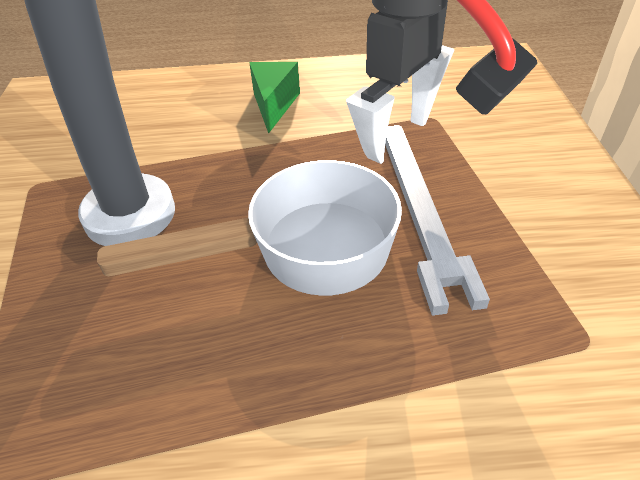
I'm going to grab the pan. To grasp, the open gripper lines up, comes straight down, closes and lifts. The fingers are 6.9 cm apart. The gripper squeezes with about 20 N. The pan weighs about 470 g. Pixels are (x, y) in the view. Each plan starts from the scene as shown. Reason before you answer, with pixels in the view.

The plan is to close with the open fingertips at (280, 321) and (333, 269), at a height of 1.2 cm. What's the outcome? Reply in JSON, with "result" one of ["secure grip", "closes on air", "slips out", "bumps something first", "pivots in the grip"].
Way in: clear.
The fingers overlap it by 3.7 cm from their tips.
Width at the pads: 1.7 cm
Once gripped, the pads press on it about 20° from head-on.
Weight: about 470 g
Center of mass: (315, 234), 5.8 cm horizontally from the middle of where it's gripped
That's more twist than the pads can resist.
Answer: {"result": "pivots in the grip"}

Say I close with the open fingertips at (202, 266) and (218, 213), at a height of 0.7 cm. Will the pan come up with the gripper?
Way in: a finger hits the pan at (186, 238).
Answer: No.
